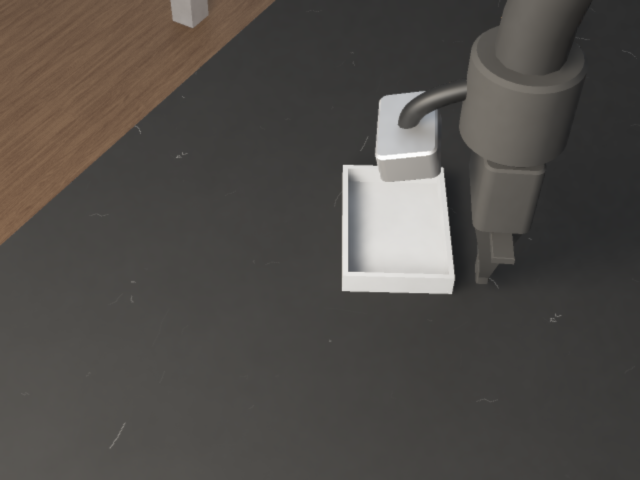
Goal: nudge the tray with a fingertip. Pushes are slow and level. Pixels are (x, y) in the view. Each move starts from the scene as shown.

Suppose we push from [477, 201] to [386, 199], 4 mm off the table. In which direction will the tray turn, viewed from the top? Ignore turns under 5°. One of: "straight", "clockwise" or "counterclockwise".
counterclockwise

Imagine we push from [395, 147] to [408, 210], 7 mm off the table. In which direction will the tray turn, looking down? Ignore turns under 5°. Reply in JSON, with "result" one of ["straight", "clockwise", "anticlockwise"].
{"result": "clockwise"}

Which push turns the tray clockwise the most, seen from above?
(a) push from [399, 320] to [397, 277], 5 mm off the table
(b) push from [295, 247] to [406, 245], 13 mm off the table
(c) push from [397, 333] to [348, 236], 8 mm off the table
(c)

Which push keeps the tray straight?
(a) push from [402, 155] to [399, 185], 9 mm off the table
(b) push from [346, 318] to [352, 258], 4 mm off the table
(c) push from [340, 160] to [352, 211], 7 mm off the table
(a)

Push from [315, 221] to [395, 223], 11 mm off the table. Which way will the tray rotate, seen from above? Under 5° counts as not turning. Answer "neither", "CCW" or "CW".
neither

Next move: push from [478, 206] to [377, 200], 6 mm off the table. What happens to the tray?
It slides, and turns counterclockwise by about 35° (seen from above).

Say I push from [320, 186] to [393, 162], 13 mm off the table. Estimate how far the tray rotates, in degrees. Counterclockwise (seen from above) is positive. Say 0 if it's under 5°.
-31

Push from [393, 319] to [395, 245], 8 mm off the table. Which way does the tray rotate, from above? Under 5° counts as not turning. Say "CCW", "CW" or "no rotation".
no rotation

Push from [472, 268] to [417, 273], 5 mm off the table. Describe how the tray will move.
It slides, and turns clockwise by about 20° (seen from above).

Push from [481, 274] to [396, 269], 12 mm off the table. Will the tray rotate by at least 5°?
Yes
